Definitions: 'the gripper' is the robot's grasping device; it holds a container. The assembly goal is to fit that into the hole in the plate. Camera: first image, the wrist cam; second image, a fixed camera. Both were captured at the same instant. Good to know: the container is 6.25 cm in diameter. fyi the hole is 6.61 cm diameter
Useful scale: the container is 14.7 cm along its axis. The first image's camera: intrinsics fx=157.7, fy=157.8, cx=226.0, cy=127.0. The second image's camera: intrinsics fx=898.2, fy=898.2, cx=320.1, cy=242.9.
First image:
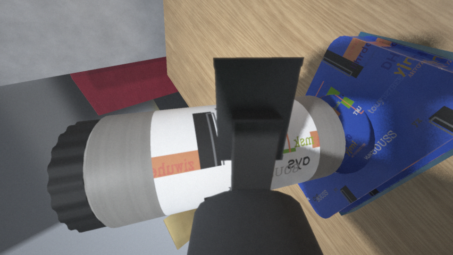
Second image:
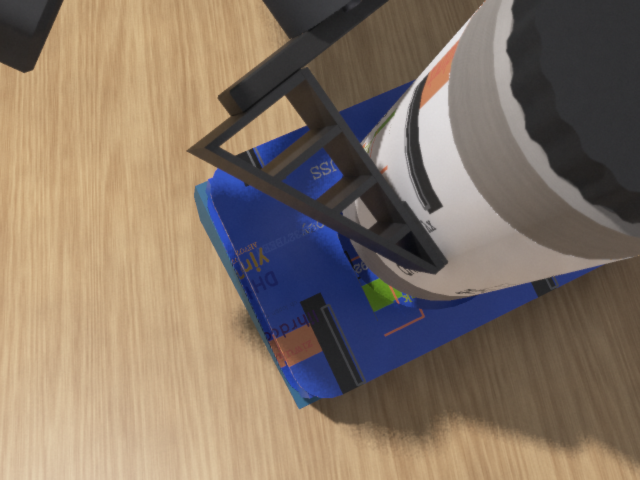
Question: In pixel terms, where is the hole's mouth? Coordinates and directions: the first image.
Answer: [329, 134]
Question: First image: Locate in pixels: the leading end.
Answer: [309, 135]
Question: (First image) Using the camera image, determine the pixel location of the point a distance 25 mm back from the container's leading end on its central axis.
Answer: [280, 140]
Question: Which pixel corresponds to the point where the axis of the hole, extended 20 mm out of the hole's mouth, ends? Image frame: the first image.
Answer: [310, 137]
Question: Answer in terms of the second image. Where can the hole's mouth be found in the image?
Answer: [428, 215]
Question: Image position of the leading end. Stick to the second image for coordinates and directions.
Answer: [435, 204]
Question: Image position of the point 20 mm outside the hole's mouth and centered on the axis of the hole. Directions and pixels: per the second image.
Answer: [445, 204]
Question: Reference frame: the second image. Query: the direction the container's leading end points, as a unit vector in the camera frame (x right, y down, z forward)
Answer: [-0.18, 0.14, 0.97]
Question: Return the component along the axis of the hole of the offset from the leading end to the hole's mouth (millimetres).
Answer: 24.1
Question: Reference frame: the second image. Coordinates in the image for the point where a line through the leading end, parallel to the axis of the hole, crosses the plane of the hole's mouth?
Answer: [415, 217]
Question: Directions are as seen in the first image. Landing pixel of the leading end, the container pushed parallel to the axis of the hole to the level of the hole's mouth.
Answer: [333, 131]
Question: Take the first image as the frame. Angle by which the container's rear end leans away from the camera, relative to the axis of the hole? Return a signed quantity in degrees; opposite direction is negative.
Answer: 0.6
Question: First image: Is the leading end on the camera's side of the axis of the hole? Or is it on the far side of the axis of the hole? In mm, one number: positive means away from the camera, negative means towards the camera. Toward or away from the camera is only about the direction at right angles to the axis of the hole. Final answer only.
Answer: -4.3
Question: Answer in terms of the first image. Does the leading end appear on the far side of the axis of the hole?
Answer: No
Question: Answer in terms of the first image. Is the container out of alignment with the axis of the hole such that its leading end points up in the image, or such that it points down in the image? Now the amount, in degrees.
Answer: 0.4° down
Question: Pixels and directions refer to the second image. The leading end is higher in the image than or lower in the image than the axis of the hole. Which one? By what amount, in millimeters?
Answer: 1.0 mm lower
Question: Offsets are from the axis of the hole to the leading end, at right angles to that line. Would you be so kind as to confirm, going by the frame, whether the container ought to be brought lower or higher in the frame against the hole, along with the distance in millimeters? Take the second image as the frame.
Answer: Higher, 1.0 mm
